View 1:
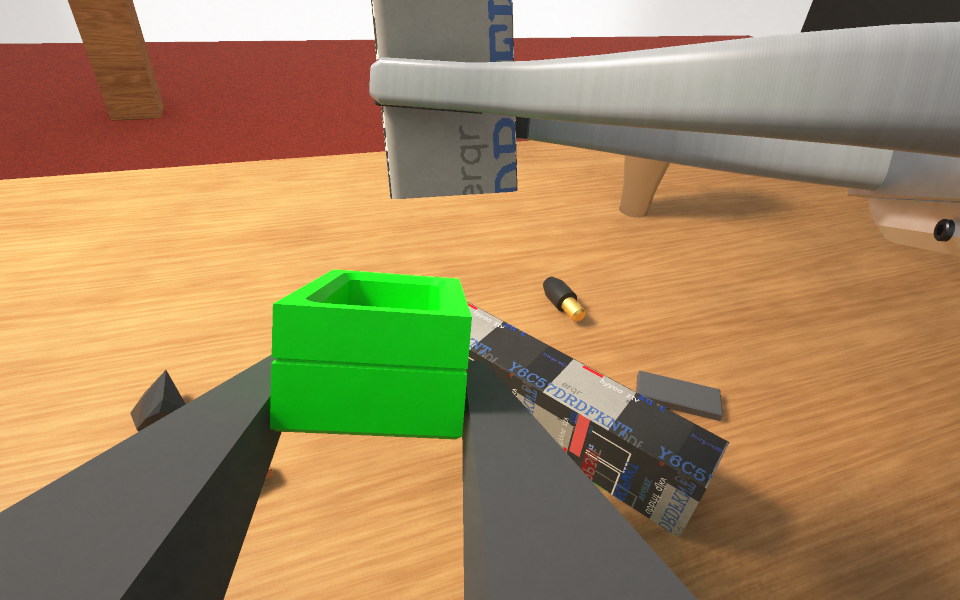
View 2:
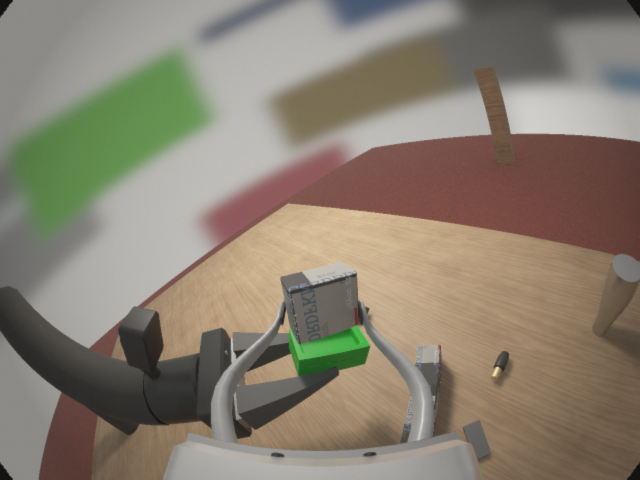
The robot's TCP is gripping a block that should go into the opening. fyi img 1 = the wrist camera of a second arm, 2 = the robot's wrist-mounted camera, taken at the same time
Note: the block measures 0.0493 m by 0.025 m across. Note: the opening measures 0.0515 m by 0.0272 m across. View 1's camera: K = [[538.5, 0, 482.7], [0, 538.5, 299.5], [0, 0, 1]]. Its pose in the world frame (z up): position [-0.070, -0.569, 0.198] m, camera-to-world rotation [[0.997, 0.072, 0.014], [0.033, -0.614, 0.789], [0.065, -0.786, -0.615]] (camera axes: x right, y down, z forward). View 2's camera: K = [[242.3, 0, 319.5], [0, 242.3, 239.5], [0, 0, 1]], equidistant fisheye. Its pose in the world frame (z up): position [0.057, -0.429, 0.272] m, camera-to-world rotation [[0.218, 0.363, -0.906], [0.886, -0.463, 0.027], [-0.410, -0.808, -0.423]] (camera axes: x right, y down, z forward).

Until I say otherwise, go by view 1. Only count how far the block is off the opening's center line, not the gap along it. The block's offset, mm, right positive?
12 mm

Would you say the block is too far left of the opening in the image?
No

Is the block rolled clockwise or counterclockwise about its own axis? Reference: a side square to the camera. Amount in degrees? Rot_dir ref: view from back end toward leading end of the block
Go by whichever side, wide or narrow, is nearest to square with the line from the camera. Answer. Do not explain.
4° counterclockwise

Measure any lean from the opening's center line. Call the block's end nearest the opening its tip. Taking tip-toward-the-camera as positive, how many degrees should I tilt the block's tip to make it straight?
8 degrees

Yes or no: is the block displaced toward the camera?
Yes

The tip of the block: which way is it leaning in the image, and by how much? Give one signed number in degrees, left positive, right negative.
-8°

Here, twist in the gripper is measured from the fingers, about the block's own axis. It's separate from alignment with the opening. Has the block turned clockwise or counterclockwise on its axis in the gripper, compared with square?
counterclockwise

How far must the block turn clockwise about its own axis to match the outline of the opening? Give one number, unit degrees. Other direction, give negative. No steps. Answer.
4

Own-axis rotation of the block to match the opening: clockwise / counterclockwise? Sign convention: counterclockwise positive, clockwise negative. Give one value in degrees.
-4
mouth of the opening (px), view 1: (388, 288)
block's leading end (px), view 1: (445, 183)
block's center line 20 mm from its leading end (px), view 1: (439, 92)
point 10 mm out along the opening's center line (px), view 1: (390, 249)
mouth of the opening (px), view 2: (329, 337)
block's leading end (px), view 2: (324, 326)
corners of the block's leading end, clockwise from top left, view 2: (289, 326), (345, 309), (360, 324), (298, 344)
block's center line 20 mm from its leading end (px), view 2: (321, 304)
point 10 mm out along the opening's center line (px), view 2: (330, 329)
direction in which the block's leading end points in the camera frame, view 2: [0.11, 0.95, 0.28]
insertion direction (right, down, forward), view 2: [-0.07, 0.93, 0.37]
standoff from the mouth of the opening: 27 mm
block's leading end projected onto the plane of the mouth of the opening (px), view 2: (321, 349)
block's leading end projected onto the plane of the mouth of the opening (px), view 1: (437, 298)

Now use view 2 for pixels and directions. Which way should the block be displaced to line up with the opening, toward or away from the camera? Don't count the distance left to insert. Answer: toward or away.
away

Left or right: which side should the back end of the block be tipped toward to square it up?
Right

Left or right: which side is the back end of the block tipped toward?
Left
